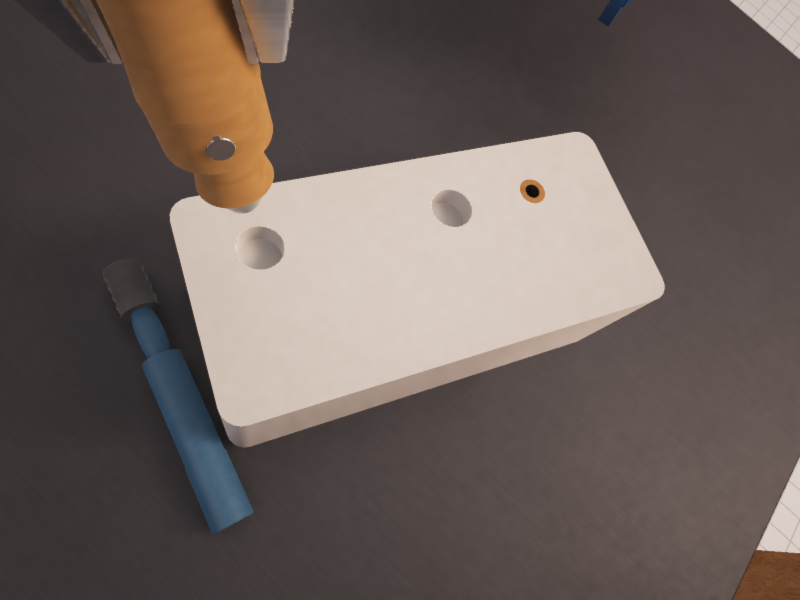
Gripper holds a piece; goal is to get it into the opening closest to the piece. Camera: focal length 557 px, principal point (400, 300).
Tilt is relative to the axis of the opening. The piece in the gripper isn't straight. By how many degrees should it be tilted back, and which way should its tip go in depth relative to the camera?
10.1°, tip away from the camera
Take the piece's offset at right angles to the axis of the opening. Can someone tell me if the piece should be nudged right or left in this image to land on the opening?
It should be nudged right.
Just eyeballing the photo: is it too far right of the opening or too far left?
It's too far left.
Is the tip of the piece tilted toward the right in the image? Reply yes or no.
yes
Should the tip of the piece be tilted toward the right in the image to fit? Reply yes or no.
no
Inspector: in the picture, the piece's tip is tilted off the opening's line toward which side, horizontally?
Right
